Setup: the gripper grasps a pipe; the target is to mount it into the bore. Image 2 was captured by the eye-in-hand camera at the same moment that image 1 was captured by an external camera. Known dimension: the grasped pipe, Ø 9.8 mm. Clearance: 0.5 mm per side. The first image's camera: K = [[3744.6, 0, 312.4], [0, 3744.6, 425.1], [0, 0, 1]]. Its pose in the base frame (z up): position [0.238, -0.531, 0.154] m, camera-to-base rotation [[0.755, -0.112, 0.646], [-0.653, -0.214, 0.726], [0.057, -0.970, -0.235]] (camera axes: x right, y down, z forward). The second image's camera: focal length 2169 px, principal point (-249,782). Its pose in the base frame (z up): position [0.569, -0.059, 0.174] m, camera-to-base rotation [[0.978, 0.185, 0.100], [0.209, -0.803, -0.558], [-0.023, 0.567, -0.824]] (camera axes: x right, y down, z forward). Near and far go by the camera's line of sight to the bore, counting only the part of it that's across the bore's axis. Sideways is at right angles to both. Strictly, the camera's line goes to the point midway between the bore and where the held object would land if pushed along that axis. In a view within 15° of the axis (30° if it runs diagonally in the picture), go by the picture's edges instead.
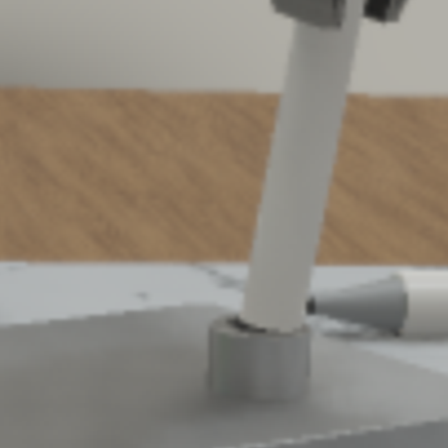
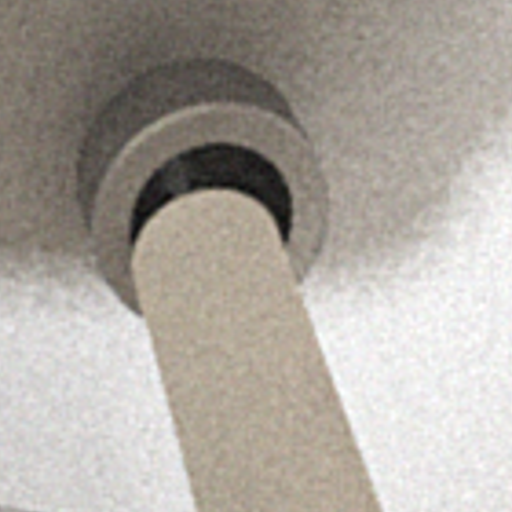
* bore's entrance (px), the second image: (211,223)
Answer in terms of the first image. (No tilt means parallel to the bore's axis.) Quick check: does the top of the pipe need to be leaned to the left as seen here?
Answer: Yes.
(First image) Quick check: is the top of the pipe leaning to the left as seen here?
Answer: No.
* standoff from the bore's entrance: 0.8 mm
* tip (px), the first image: (270,321)
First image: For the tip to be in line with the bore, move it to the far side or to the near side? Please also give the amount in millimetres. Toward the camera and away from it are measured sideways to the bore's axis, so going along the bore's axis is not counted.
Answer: far side, 1.4 mm
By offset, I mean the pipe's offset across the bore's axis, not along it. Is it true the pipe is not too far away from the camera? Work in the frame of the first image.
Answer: Yes
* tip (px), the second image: (205,257)
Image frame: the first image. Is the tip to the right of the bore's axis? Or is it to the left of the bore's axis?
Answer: right
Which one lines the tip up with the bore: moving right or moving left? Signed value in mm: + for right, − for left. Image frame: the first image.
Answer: -1.5
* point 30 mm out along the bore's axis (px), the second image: (293,415)
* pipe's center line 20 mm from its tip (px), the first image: (294,197)
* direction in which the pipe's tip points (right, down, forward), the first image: [-0.18, 0.94, 0.29]
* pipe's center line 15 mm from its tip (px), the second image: (244,377)
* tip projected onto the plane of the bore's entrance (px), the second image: (203,252)
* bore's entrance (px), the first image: (261,324)
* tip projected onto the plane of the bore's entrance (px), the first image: (270,326)
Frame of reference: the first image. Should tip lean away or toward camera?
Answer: toward
